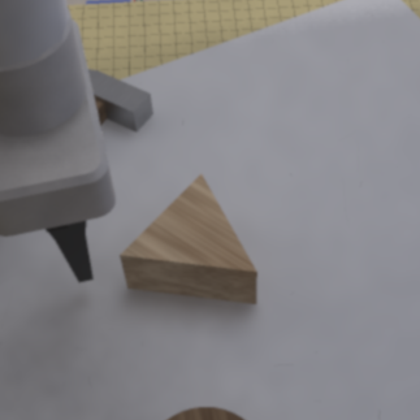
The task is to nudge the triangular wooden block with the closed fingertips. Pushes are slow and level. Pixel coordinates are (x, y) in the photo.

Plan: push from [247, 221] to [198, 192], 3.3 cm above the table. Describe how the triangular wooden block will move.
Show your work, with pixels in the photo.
In the photo, it goes mostly left.
The center of mass is at [194, 249]. Projected to the push's height, it's at [193, 236].
The push's line passes above the center of mass.
Pushing left, above the center of mass, turns it counterclockwise.
Answer: It slides, and turns counterclockwise by about 15° (seen from above).
